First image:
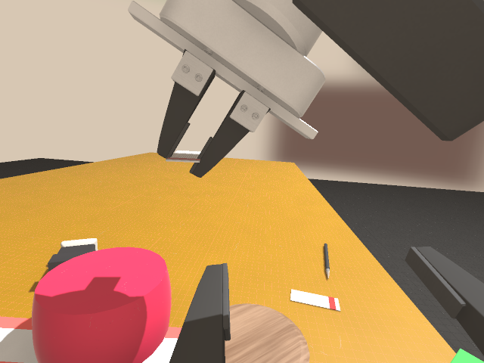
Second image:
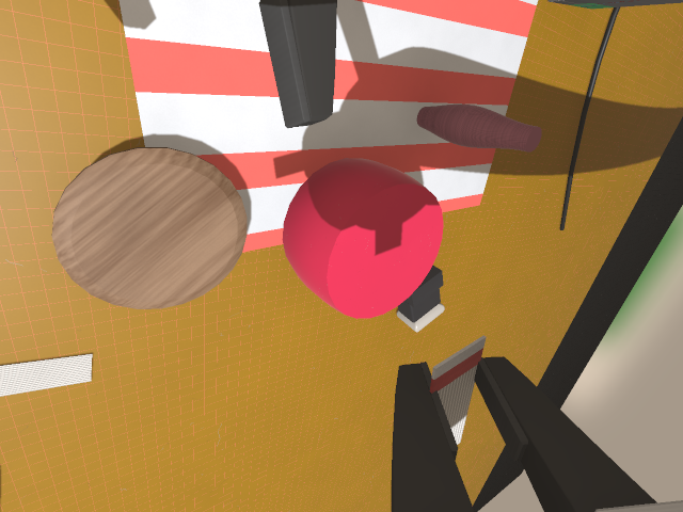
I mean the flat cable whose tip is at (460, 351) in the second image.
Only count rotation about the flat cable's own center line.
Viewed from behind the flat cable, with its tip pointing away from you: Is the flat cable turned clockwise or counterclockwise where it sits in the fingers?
Clockwise
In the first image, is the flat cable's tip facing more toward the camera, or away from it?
Toward
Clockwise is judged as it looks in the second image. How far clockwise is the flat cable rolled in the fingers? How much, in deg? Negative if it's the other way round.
-29.0
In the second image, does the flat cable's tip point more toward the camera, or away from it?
Toward
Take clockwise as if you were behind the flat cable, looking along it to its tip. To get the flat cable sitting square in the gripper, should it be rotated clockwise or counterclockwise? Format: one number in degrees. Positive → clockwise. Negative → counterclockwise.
-29.0
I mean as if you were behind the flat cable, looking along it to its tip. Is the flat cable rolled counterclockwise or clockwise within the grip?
Clockwise
